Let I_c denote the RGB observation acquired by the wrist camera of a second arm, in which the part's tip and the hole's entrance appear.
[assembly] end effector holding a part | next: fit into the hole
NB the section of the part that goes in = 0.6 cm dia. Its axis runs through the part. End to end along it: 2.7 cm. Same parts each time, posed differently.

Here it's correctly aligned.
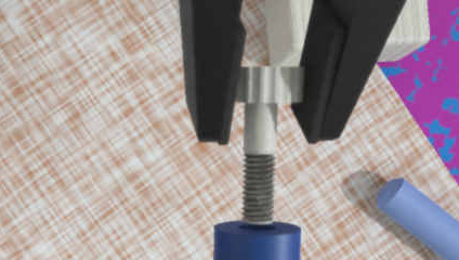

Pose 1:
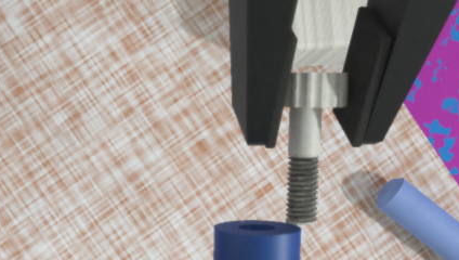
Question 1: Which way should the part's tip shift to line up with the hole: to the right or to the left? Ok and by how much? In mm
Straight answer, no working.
7.9 mm left
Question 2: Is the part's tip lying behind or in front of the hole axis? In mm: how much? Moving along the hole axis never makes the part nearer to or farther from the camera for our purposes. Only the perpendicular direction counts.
5.8 mm behind
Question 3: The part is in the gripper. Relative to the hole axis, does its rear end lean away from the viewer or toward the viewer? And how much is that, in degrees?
0 deg
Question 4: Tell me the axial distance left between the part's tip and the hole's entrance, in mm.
0.1

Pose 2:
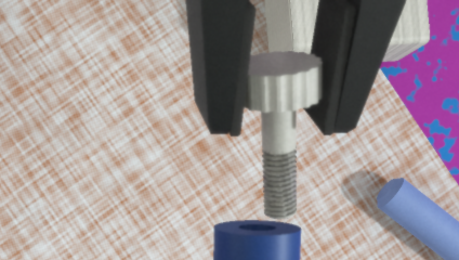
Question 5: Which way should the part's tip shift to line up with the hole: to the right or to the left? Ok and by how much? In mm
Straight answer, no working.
4.0 mm left
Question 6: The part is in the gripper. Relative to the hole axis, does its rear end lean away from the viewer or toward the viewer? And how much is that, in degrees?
17 deg toward
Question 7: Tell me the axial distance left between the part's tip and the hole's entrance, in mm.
2.8

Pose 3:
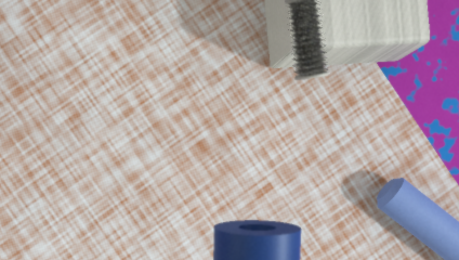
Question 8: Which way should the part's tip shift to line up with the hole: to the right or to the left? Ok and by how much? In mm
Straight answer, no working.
8.4 mm left
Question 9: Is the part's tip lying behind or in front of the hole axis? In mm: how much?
5.6 mm in front
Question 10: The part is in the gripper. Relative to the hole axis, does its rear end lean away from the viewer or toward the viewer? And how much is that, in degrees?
3 deg toward
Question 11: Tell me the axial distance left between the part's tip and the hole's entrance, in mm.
26.6

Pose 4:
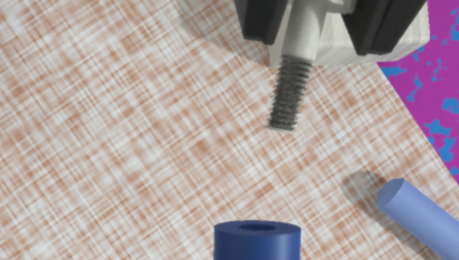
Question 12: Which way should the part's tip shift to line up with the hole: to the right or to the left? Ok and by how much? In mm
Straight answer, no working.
3.3 mm left
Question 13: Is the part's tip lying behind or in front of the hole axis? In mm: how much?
6.0 mm in front
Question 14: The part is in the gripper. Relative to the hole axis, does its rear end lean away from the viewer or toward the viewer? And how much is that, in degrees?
4 deg away
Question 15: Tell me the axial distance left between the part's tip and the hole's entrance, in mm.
17.6

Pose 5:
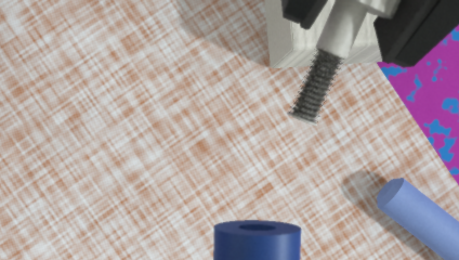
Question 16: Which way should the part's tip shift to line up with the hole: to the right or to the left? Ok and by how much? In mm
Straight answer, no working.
7.2 mm left
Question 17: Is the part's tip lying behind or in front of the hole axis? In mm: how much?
2.7 mm behind
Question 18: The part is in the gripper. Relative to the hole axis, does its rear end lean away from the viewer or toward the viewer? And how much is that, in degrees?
0 deg
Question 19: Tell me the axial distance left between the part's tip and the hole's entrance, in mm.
19.1

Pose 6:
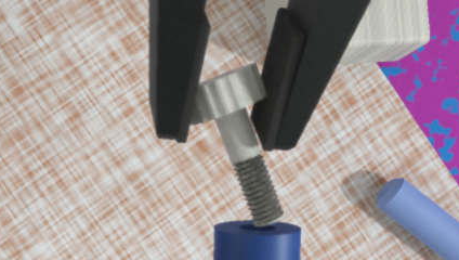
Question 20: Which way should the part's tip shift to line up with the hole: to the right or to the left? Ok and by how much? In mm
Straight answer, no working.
2.2 mm left
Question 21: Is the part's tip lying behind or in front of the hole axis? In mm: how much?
0.8 mm behind
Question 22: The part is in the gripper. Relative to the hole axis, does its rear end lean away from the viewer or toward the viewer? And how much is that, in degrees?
4 deg toward
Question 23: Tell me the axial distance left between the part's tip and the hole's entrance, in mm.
1.2

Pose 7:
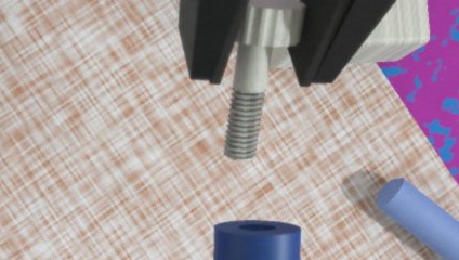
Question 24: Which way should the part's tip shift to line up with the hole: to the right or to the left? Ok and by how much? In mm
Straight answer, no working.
3.6 mm right
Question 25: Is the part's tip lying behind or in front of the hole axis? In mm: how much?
1.3 mm behind
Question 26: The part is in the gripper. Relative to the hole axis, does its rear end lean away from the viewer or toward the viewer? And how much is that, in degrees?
14 deg toward
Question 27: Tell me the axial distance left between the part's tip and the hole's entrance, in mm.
12.8
